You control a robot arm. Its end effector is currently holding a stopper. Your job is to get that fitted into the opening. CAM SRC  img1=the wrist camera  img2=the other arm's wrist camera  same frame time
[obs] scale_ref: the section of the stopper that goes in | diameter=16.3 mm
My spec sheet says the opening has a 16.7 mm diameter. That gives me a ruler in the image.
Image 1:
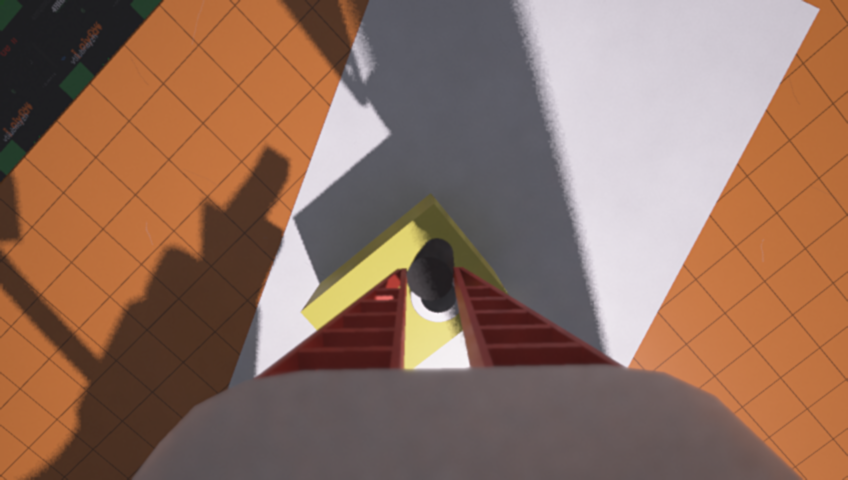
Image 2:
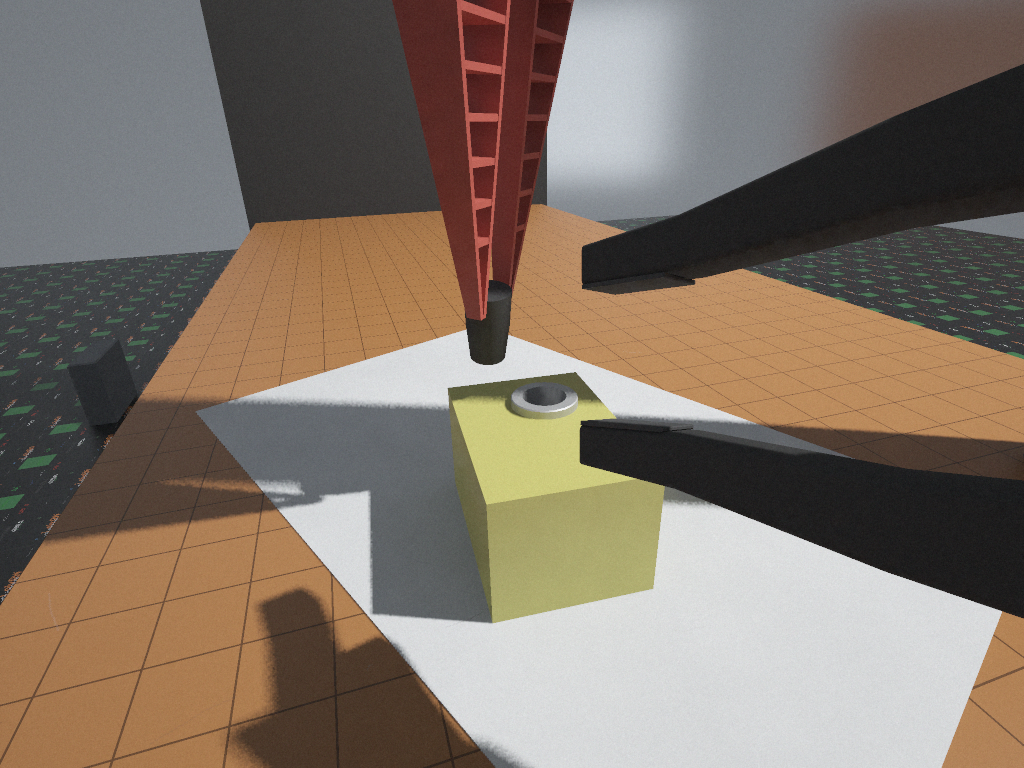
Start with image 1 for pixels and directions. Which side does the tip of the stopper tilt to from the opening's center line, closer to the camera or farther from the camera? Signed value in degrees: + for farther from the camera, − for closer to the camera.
-6
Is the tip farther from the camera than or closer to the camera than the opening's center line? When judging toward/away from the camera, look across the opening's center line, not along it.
Closer
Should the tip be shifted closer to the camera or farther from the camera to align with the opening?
Farther
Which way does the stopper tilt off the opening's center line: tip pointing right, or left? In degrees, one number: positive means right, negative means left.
10
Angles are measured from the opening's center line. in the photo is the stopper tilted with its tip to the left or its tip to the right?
right
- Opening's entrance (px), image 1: [438, 295]
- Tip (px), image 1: [437, 253]
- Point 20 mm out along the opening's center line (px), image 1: [440, 310]
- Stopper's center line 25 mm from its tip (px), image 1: [430, 276]
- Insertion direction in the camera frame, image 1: [0.00, -0.20, 0.98]
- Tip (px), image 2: [487, 355]
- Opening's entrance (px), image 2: [544, 395]
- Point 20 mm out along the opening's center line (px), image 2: [544, 346]
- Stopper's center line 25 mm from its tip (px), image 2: [487, 296]
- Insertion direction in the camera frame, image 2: [0.02, 0.91, 0.42]
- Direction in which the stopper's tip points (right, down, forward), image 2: [-0.03, 0.81, 0.58]
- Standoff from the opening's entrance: 13 mm
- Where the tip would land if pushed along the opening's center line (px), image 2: [489, 387]
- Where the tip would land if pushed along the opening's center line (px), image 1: [436, 246]
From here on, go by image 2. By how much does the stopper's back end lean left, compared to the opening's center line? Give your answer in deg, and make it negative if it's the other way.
-3
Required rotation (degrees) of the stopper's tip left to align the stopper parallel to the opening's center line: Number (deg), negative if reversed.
-3
